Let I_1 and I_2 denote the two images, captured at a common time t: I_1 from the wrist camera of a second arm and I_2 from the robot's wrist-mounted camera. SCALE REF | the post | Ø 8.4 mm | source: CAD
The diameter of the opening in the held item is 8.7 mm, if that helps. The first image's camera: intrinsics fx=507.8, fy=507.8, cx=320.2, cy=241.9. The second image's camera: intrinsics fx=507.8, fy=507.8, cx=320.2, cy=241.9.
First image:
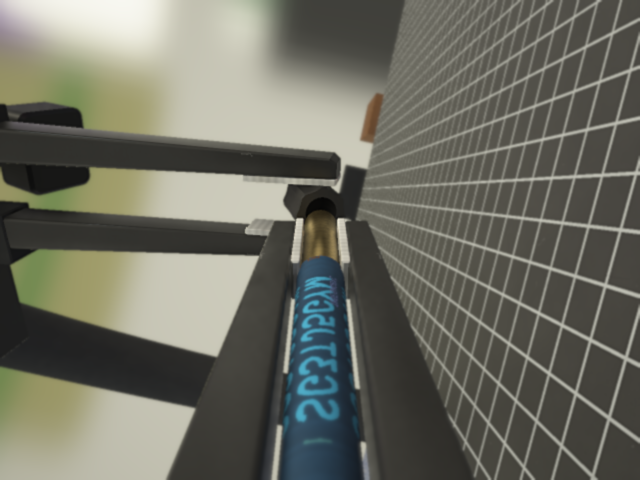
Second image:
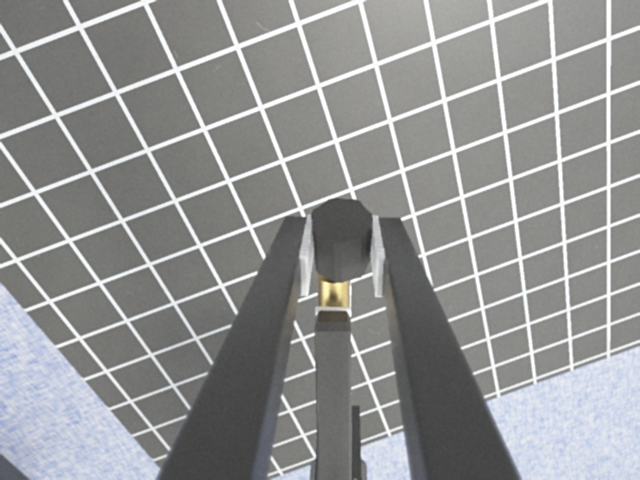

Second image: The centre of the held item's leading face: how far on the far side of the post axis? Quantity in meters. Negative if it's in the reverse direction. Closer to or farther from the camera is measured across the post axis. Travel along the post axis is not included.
+0.0001
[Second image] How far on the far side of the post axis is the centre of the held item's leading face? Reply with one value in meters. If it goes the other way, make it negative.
+0.0001
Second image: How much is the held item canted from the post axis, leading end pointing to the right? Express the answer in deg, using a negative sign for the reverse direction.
+1
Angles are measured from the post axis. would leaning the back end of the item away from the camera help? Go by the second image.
yes
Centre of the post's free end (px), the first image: (320, 225)
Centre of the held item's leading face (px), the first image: (321, 212)
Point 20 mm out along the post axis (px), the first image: (320, 202)
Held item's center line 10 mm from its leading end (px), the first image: (311, 202)
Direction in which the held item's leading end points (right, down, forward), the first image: [0.29, 0.35, -0.89]
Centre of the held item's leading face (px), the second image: (342, 260)
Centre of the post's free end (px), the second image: (333, 273)
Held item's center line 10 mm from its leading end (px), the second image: (341, 234)
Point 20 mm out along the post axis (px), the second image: (332, 203)
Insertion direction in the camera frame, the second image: [0.02, 0.84, 0.54]
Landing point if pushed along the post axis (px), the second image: (342, 272)
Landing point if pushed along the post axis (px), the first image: (321, 217)
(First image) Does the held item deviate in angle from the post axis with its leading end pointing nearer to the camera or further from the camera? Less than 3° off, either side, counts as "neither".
neither
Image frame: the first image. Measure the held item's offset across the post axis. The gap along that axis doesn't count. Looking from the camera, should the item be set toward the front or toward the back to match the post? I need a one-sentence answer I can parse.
It should be set toward the back.
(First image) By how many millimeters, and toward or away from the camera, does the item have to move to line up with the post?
2.2 mm away from the camera.
